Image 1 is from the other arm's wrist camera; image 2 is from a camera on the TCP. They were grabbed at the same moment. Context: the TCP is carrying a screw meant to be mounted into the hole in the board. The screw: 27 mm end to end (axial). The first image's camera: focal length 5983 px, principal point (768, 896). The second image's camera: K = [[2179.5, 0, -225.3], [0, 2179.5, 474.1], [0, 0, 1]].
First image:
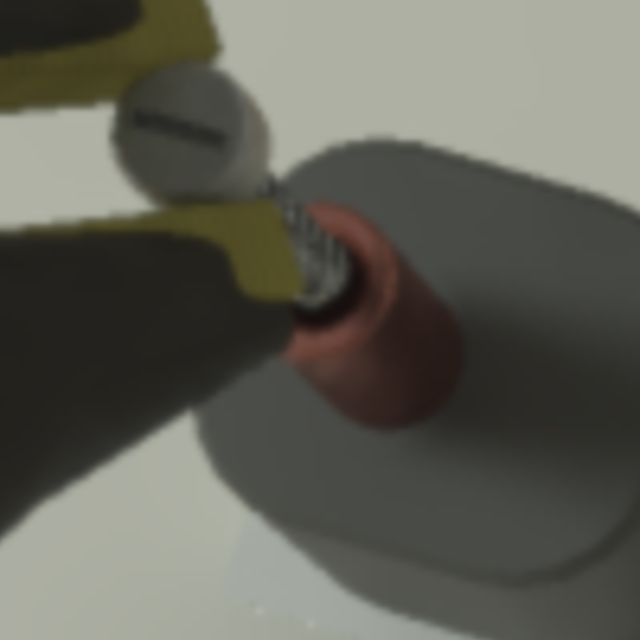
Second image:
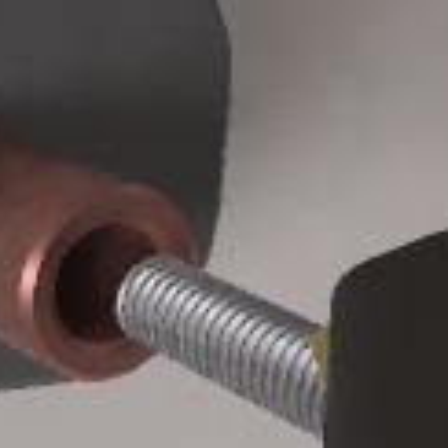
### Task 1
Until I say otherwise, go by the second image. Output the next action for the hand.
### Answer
It's lined up and straight, so push it straight in.
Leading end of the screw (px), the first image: (314, 269)
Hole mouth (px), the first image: (315, 278)
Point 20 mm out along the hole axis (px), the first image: (216, 176)
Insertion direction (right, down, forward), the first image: [0.18, 0.17, 0.97]
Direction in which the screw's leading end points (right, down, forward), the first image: [0.18, 0.17, 0.97]
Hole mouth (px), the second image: (114, 286)
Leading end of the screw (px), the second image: (153, 298)
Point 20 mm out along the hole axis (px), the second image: (410, 436)
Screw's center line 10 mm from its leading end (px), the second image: (293, 368)
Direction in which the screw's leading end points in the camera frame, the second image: [-0.40, -0.34, 0.85]
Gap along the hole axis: 2 mm
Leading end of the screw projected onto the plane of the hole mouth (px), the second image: (125, 284)
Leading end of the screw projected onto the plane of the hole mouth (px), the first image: (324, 280)
